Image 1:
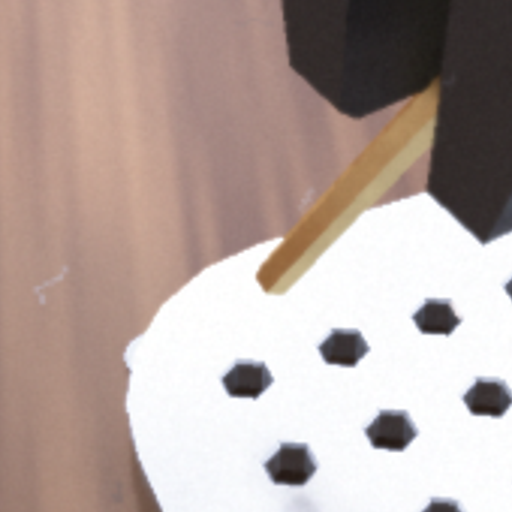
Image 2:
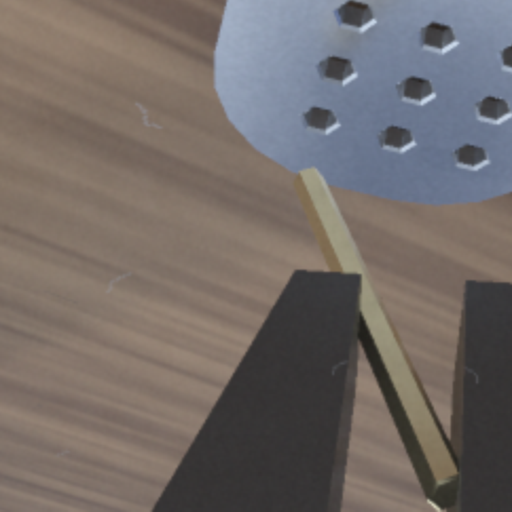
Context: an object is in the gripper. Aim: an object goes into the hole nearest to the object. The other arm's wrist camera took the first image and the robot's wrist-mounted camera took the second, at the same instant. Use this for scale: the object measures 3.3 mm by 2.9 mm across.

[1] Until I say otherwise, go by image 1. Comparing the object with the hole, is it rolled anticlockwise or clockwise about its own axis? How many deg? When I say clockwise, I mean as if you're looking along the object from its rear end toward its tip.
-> 18 degrees anticlockwise

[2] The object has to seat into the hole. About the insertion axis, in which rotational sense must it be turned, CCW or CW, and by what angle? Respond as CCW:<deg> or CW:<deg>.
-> CW:18

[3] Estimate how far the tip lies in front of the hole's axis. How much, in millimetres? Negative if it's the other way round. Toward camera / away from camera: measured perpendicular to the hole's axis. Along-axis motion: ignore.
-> -0.9

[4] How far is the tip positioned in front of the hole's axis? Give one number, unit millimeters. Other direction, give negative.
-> -0.9

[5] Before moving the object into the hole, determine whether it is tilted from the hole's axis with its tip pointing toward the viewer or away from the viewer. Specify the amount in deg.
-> 8 degrees away

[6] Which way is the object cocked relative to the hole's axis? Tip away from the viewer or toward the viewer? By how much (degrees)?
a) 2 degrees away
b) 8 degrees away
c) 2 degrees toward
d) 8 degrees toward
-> b

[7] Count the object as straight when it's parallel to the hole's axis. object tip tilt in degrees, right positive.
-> -28

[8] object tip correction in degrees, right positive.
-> 28
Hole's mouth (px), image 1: [246, 378]
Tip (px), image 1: [270, 281]
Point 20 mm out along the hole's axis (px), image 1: [241, 210]
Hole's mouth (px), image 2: [319, 120]
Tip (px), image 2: [307, 179]
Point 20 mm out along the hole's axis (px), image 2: [289, 259]
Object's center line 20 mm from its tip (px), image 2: [354, 284]
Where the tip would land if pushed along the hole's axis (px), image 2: [323, 107]
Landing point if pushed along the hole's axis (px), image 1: [271, 369]
